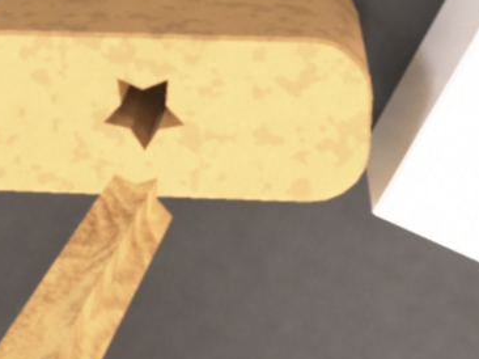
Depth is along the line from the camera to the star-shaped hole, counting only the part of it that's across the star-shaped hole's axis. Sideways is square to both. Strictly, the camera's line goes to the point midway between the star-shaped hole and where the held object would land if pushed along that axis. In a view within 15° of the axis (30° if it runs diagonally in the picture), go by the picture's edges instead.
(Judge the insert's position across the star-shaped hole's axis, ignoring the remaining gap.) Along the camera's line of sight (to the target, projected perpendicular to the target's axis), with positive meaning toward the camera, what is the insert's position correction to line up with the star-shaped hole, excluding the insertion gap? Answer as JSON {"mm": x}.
{"mm": 6.5}

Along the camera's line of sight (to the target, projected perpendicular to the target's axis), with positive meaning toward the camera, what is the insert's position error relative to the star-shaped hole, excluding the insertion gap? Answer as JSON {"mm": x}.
{"mm": -6.5}

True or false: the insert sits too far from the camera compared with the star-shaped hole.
True

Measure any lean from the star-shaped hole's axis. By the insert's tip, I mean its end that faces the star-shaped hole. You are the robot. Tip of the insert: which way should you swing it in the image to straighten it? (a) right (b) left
b

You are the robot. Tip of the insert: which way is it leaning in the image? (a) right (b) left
a

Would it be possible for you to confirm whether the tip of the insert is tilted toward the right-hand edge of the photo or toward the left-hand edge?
It is tilted toward the right-hand edge.

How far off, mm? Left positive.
-3.5 mm

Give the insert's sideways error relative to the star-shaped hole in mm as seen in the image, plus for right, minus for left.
+3.5 mm

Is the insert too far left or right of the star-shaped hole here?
right
